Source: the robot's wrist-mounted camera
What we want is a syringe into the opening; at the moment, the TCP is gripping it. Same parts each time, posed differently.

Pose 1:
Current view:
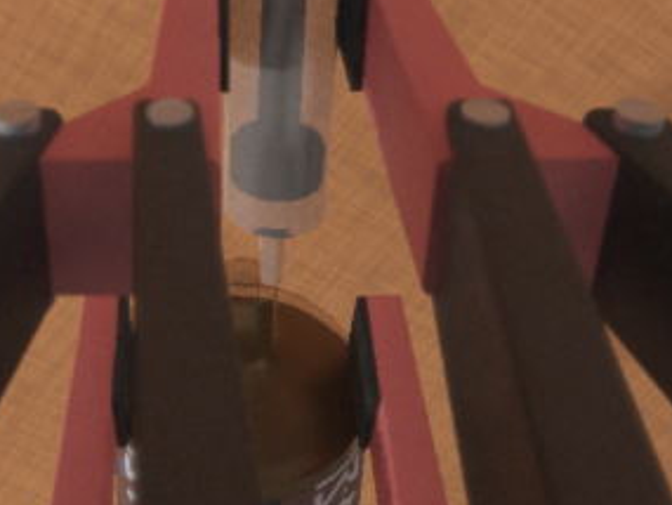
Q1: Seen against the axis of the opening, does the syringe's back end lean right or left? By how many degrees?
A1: Right, 0.4°
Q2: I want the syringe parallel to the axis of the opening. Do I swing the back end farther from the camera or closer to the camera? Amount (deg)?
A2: Closer, 1.5°
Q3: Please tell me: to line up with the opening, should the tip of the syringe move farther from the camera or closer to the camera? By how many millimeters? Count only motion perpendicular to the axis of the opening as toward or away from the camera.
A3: Closer, 0.7 mm

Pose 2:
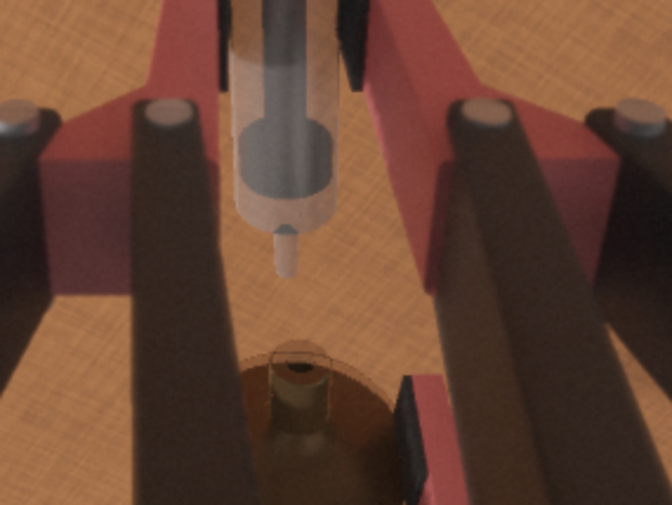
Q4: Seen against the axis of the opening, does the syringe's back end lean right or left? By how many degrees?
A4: Left, 1.7°
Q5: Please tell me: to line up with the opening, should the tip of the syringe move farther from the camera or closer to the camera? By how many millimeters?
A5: Farther, 6.7 mm

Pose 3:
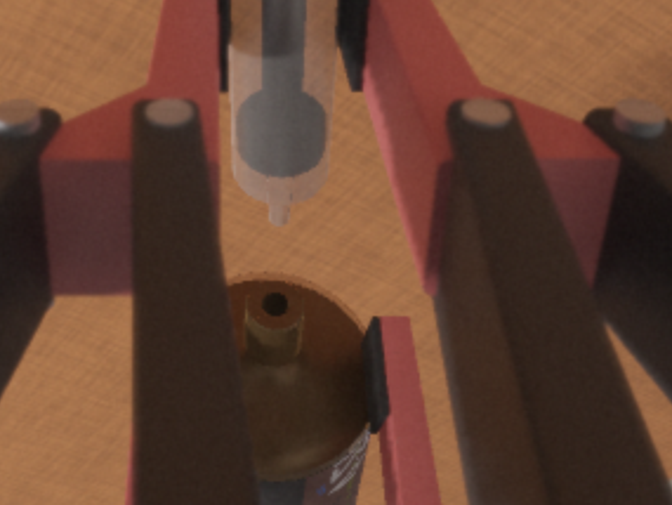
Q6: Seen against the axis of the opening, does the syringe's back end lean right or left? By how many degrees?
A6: Left, 1.7°
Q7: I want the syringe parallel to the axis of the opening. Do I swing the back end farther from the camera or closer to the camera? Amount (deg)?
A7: Farther, 2.0°
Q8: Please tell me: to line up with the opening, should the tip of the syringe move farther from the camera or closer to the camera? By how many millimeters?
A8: Closer, 1.5 mm

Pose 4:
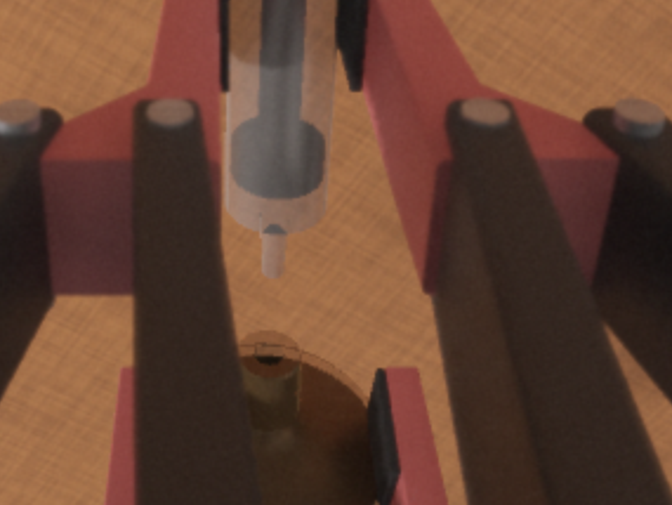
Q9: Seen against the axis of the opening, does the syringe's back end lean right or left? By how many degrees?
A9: Right, 0.2°
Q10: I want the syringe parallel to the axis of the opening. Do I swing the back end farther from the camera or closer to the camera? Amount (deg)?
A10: 0.0°
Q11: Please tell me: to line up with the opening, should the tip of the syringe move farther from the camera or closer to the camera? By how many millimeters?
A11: Farther, 0.1 mm

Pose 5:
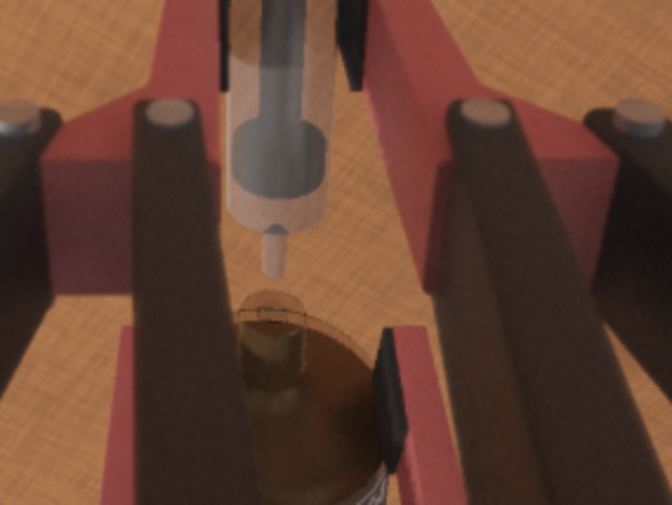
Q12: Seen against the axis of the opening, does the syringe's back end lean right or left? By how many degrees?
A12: 0.0°
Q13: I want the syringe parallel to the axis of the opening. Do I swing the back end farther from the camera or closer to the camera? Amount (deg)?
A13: 0.0°
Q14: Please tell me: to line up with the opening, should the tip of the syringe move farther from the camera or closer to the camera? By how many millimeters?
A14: 0.0 mm

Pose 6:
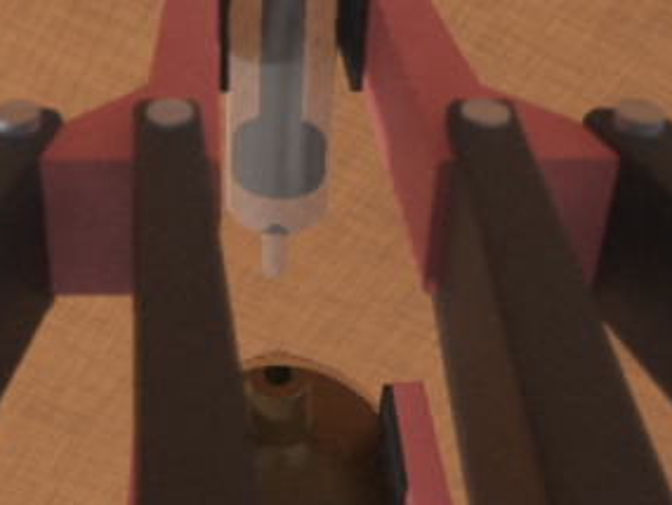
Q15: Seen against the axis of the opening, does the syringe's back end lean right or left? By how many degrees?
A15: Right, 3.1°
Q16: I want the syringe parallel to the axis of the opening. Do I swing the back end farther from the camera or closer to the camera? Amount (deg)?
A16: Closer, 2.4°
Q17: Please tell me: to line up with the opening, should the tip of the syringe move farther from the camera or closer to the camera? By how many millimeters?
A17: Farther, 1.4 mm

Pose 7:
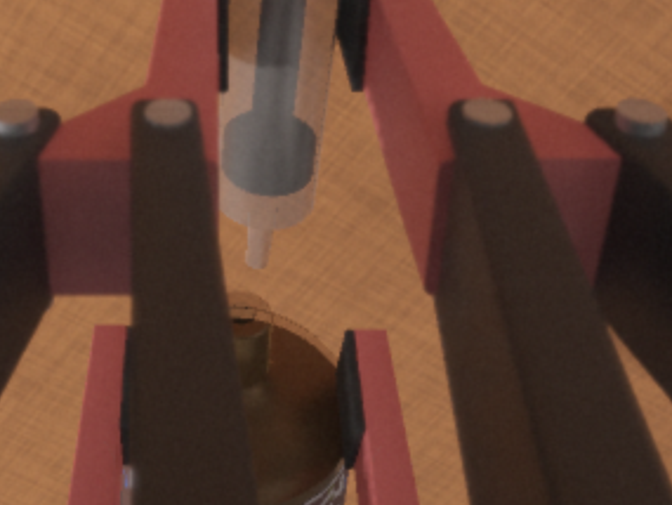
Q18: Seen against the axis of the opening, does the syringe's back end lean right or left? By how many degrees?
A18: Right, 1.8°
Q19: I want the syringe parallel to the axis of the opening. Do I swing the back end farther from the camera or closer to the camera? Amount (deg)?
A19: Farther, 1.3°
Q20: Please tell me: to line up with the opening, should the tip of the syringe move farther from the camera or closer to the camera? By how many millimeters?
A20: Farther, 2.6 mm

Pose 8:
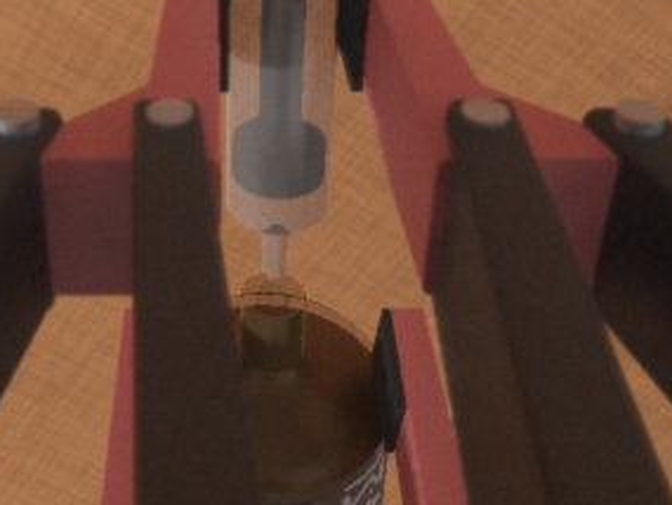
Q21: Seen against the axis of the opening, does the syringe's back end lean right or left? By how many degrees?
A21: 0.0°
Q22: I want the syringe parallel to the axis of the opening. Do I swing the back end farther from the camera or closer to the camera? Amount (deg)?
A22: 0.0°
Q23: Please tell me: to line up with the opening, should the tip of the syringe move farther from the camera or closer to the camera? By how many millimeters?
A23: Farther, 3.7 mm
